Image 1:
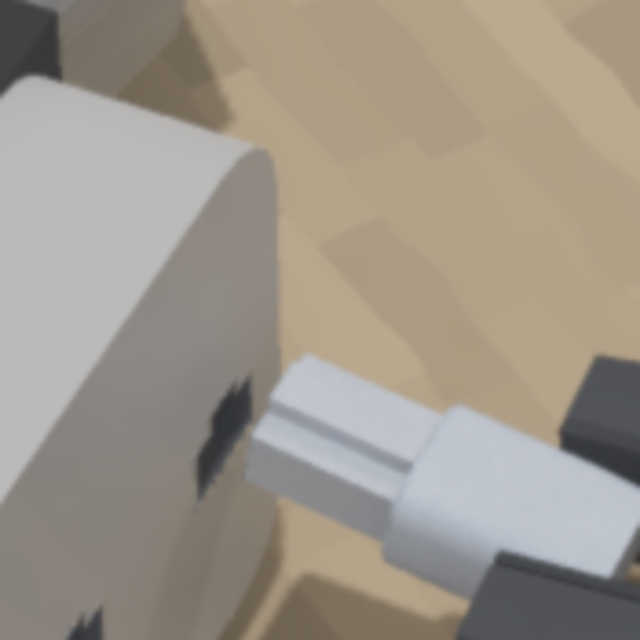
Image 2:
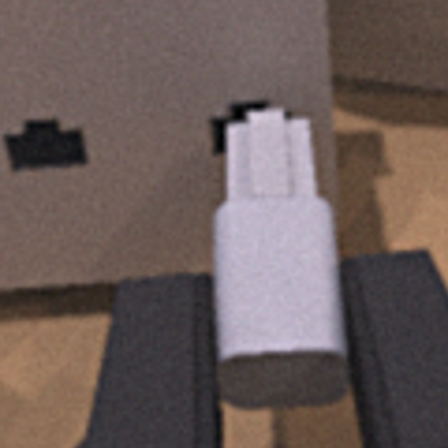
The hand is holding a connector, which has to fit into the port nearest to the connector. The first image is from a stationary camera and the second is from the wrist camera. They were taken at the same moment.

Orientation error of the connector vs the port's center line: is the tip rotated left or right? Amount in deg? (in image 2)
0.0 deg

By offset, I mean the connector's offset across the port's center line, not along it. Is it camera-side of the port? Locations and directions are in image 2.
Yes.

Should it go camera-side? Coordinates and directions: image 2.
No.

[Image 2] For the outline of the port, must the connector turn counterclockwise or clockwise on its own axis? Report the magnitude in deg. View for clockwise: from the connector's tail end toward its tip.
0.3 deg counterclockwise

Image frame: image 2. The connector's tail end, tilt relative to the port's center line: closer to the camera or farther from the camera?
farther

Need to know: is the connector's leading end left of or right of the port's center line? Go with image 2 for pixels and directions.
right

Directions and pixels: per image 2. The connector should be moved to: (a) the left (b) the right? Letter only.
a
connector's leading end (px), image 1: (272, 415)
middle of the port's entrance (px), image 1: (224, 438)
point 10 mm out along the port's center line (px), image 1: (320, 471)
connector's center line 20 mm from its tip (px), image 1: (464, 503)
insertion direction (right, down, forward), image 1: [-0.91, -0.30, 0.29]
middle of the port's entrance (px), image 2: (251, 134)
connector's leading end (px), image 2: (268, 136)
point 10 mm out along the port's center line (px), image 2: (252, 180)
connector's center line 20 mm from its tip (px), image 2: (276, 257)
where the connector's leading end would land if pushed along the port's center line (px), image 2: (267, 120)
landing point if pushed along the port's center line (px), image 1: (235, 402)

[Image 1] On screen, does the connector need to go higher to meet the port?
No

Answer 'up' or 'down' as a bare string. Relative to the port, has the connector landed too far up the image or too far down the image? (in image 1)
up

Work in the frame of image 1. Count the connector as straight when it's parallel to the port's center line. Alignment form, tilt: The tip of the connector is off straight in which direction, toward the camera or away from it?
The tip is off straight by 6.6° toward the camera.

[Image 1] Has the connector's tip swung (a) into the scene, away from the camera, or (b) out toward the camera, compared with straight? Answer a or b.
b
